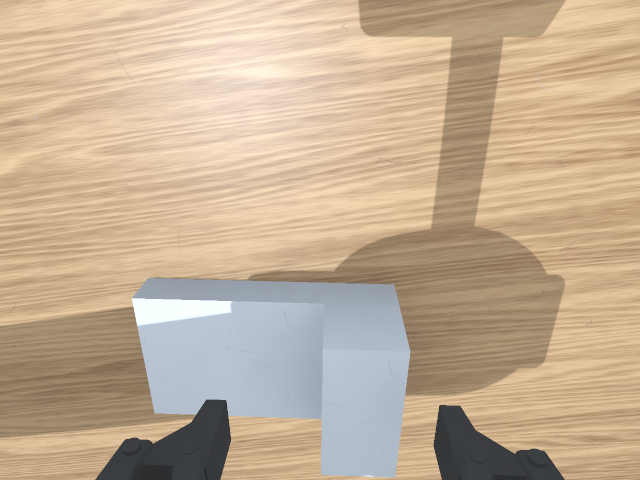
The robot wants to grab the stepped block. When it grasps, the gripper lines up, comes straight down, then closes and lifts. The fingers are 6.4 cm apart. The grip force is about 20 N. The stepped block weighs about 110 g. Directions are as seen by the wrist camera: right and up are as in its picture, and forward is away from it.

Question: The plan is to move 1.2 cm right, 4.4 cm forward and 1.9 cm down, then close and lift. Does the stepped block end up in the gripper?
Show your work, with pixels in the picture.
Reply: Open fingertips: (280, 423) and (437, 427)
Their height above the table: 1.8 cm
Way in: clear.
The fingers overlap it by 2.3 cm from their tips.
Width at the pads: 2.7 cm
Once gripped, the pads press on it about 5° from head-on.
Weight: about 110 g
Center of mass: (296, 362), 3.6 cm horizontally from the middle of where it's gripped
The pads can hold that.
Answer: Yes
